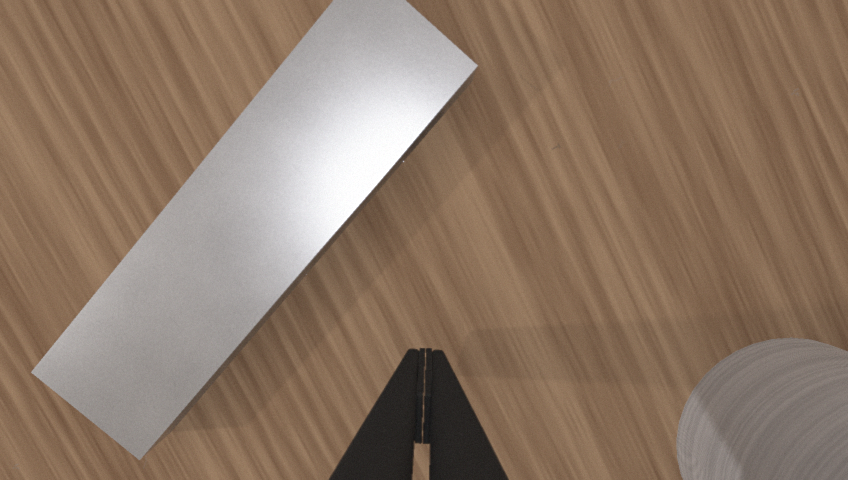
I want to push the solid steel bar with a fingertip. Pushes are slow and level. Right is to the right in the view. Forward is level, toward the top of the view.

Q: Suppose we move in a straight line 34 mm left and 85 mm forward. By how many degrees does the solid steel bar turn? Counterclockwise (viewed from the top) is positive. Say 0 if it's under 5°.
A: 26
